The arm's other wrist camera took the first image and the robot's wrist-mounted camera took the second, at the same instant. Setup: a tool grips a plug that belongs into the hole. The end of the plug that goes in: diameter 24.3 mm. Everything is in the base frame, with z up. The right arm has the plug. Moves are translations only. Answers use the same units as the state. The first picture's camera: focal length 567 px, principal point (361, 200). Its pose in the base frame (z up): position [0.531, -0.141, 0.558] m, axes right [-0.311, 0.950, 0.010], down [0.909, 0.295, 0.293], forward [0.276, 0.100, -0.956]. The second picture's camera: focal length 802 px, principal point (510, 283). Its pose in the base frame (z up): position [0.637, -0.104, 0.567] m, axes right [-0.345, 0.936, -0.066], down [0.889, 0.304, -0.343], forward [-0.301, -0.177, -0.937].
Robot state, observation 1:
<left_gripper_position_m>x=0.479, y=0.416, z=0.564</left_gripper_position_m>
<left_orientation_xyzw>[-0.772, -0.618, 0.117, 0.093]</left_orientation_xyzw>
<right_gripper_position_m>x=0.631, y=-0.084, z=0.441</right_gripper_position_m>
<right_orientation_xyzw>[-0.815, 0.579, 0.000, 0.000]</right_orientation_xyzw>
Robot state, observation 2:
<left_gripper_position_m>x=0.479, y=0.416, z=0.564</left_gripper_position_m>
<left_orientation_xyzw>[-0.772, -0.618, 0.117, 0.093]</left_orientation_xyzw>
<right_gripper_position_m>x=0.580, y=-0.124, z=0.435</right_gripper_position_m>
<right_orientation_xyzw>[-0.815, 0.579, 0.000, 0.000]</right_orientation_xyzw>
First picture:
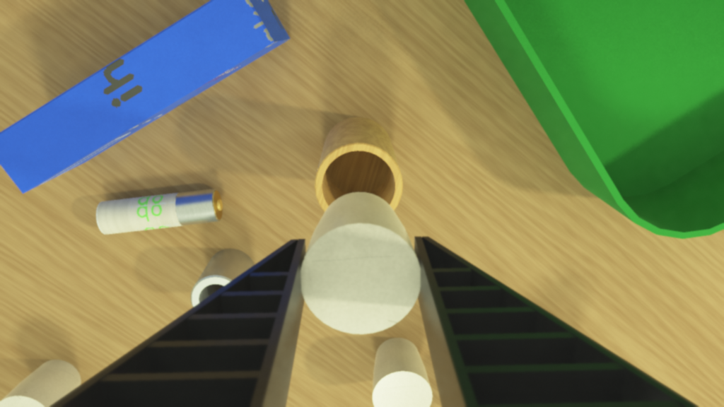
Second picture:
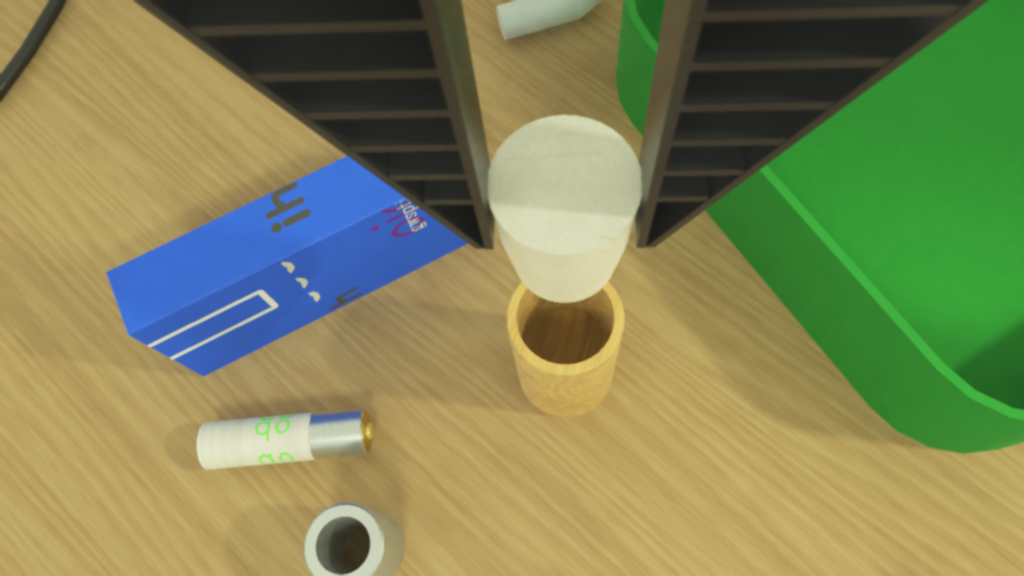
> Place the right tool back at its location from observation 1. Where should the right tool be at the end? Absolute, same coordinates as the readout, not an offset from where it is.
x=0.631, y=-0.084, z=0.441

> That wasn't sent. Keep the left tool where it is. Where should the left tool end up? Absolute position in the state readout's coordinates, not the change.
x=0.479, y=0.416, z=0.564
